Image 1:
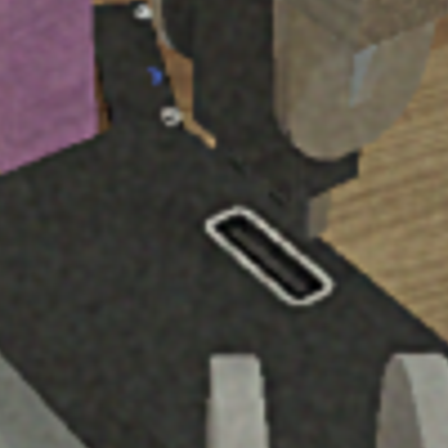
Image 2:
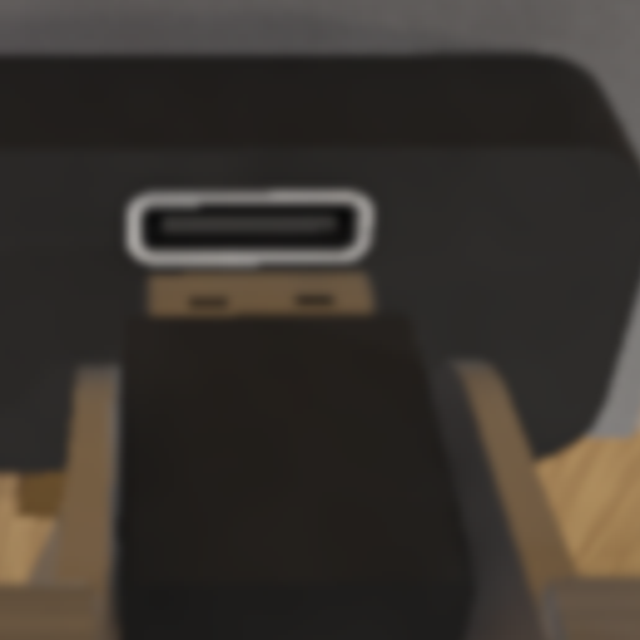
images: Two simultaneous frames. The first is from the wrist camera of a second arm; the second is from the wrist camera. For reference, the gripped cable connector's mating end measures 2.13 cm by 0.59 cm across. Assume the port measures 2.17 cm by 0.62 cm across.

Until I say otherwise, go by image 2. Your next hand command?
It's lined up and straight, so push it straight in.
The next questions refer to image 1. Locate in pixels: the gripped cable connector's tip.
(271, 198)
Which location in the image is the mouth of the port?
(268, 255)
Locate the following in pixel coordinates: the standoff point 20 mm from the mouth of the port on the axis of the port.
(273, 147)
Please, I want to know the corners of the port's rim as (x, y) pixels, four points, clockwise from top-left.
(208, 225), (240, 210), (330, 286), (296, 303)
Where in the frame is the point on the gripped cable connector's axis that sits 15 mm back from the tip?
(275, 113)
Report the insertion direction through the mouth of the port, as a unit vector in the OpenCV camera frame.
[-0.01, 0.74, 0.67]
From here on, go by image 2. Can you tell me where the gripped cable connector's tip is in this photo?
(257, 297)
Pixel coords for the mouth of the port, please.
(249, 228)
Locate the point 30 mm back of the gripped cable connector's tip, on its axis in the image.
(283, 546)
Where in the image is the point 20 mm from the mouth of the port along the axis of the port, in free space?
(264, 362)
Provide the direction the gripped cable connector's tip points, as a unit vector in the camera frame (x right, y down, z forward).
[-0.02, -0.65, 0.76]
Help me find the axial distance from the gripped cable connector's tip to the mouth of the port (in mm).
11 mm
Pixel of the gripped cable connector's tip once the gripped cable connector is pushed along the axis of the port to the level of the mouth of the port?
(249, 228)
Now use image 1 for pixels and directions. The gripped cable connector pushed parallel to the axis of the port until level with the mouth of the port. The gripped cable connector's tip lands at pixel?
(268, 255)
